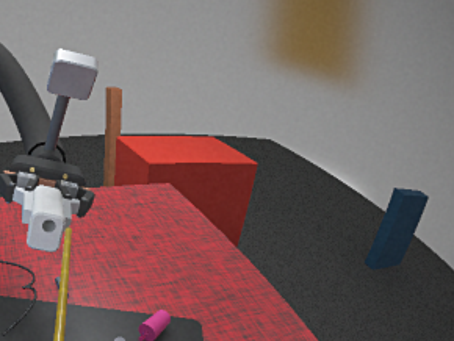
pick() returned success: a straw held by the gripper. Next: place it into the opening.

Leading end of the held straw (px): [68, 230]
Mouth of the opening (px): [49, 226]
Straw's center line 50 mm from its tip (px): [65, 266]
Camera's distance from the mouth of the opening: 26.2 cm
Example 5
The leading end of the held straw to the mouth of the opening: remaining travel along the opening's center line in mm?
Unclear at this size: probably 0 to 19 mm. A closer look would settle it.
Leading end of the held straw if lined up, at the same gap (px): [49, 228]
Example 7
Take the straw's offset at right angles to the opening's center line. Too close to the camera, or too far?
Too far.
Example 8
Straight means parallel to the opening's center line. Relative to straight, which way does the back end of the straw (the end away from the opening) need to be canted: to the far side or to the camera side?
Camera side
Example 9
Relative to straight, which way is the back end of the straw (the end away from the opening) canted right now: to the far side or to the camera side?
Far side
